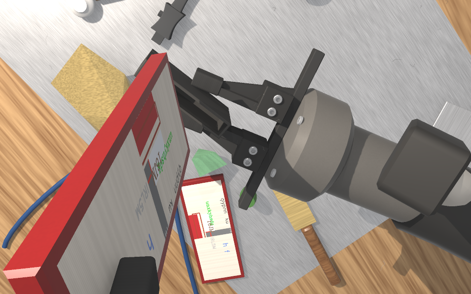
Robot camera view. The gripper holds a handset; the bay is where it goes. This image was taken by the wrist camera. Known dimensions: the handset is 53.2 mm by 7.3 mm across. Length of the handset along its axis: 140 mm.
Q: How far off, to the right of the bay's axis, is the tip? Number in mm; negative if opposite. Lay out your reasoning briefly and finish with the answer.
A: Tip at [172, 104], bay at [184, 100]
Gap along the axis ≈ 14.2 mm
Pushed straight in, it lands at [174, 96]
Its miss has a component of 10.6 px left
Scale that way ≈ 1.9 px/mm
Offset = 10.6 / 1.9 = 5.6 mm
Answer: -5.6
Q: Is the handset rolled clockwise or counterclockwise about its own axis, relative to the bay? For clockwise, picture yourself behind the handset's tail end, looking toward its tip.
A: Clockwise
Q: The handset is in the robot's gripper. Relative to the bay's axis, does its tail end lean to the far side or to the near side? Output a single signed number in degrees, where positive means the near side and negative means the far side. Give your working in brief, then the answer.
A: Tip at [172, 104]
50 mm back along its center line: [153, 154]
If it were straight, that would be at [163, 143]
The difference has a component of 13.0 px to the far side
At about 2.34 px/mm, that's 13.0 / 2.34 = 5.6 mm
Its tail end leans asin(5.6 / 50) = 6° that way, so its tip points to the near side
Answer: -6
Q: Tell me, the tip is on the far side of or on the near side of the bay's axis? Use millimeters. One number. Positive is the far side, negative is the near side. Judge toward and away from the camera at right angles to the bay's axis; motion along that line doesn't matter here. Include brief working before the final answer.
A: Tip at [172, 104], bay at [184, 100]
Gap along the axis ≈ 14.2 mm
Pushed straight in, it lands at [174, 96]
Its miss has a component of 2.1 px to the near side
Scale that way ≈ 1.81 px/mm
Offset = 2.1 / 1.81 = 1.2 mm
Answer: -1.2
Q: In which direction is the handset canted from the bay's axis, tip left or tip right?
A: Right
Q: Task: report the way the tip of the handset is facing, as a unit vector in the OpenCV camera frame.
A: [0.02, -0.47, 0.88]
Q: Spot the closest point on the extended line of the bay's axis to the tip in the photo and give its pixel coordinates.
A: [182, 109]
